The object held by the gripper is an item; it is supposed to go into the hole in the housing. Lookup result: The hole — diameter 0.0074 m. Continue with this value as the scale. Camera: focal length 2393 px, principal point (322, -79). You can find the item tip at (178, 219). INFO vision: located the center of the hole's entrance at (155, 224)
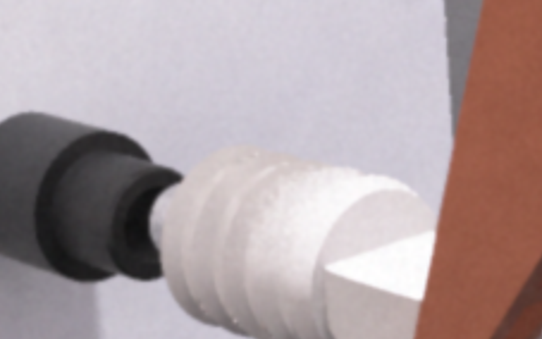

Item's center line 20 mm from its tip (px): (316, 259)
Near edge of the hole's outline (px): (126, 215)
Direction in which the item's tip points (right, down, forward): [-0.65, -0.08, 0.76]
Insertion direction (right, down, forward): [-0.65, -0.09, 0.76]
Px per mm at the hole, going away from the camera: 8.2
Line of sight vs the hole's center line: 38 deg
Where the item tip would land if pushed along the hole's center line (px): (141, 208)

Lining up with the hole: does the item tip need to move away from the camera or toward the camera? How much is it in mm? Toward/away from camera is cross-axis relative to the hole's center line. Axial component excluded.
2 mm away

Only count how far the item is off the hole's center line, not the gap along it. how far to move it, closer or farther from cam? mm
farther, 2 mm
